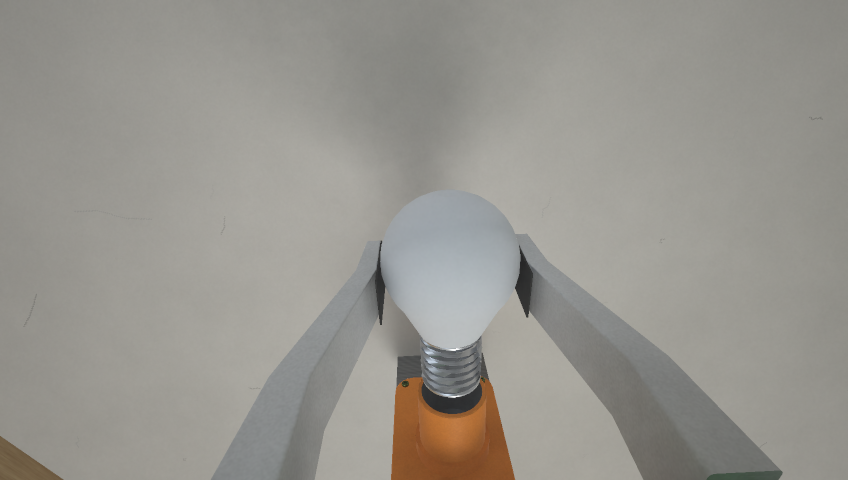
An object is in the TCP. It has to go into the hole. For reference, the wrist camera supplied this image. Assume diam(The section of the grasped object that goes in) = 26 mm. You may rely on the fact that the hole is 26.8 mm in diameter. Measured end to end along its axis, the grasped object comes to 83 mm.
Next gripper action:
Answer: It's lined up and straight, so guide it straight in.
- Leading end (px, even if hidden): [451, 376]
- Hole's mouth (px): [451, 389]
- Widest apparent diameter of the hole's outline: 61 px
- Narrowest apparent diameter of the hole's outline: 46 px
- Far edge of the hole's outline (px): [451, 368]
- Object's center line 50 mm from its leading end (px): [449, 275]
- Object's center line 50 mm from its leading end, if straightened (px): [449, 275]
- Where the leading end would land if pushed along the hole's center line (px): [451, 389]
